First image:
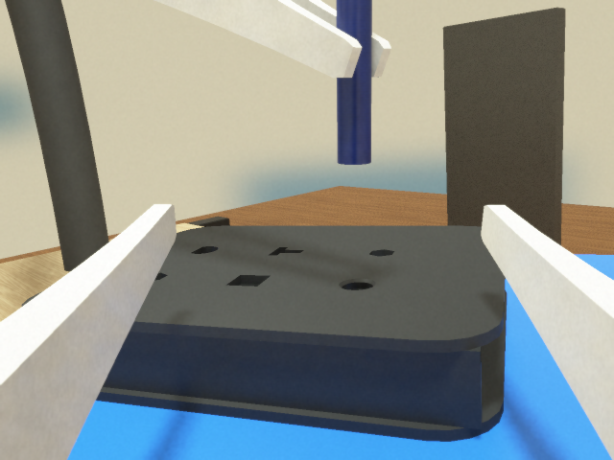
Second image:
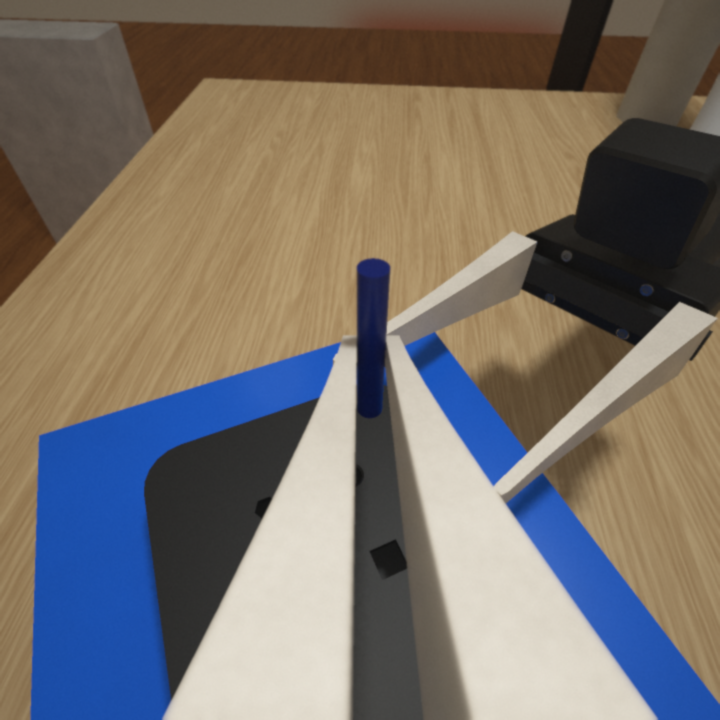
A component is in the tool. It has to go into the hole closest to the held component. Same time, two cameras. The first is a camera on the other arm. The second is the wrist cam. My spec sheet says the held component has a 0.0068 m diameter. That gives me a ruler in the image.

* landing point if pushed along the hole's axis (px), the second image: (366, 459)
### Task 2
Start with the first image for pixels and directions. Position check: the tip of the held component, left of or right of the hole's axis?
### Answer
right
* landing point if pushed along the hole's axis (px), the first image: (361, 294)
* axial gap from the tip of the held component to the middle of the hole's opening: 0.0282 m
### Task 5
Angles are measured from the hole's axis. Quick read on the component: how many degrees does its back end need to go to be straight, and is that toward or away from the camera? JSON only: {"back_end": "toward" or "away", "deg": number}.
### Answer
{"back_end": "away", "deg": 2}
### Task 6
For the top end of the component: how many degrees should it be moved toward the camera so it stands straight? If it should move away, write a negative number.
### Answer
-2°
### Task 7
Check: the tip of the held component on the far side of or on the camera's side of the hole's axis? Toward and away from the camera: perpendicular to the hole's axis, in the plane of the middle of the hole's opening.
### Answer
camera's side
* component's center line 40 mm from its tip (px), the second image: (372, 286)
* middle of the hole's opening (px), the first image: (357, 284)
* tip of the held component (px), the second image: (369, 408)
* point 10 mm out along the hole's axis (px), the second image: (350, 458)
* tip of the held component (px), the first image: (354, 162)
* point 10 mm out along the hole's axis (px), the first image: (354, 241)
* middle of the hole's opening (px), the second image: (350, 475)
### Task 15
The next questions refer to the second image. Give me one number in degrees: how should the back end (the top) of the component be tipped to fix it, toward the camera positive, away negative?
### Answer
+4°
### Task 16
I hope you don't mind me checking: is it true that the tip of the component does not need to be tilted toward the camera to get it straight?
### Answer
Yes
